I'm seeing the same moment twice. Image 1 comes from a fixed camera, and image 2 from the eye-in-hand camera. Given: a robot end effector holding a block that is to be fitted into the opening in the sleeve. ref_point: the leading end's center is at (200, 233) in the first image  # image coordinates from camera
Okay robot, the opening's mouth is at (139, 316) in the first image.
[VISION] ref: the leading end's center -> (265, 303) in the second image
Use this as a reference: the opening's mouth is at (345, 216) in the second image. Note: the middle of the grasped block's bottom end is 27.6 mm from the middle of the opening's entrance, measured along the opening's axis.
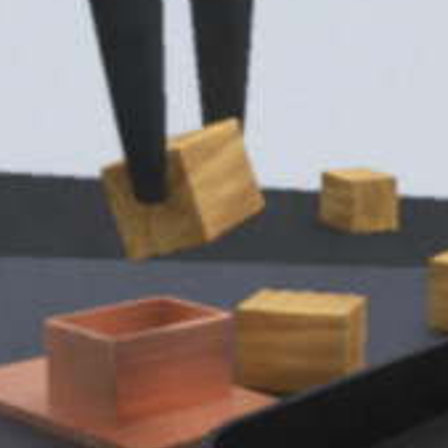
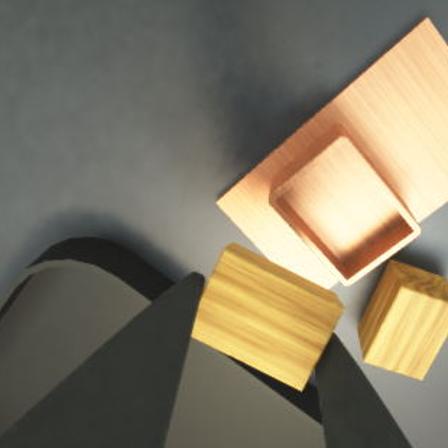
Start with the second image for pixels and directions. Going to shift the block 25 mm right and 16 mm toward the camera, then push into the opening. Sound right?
Not yet. Tilt the block's back end 3 deg left and 18 deg away from the camera, pivoting on its leading end. Twist it 23 deg clockwise, as seen from its back end. Then make that move, and guide it straight in.
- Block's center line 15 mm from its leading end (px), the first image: (181, 178)
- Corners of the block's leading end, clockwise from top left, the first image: (133, 260), (191, 225), (263, 208), (209, 242)
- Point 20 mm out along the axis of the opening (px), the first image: (138, 245)
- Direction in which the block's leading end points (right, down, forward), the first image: [0.29, 0.94, 0.19]
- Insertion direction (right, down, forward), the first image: [-0.02, 0.98, 0.17]
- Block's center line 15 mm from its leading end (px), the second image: (264, 313)
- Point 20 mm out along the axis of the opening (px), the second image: (350, 238)
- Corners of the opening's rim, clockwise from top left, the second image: (274, 200), (343, 143), (415, 231), (347, 281)
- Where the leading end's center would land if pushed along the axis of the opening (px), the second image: (270, 264)
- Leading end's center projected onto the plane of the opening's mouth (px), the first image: (201, 337)
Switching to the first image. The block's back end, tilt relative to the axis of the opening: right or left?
Left
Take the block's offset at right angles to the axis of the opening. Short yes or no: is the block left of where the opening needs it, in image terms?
No
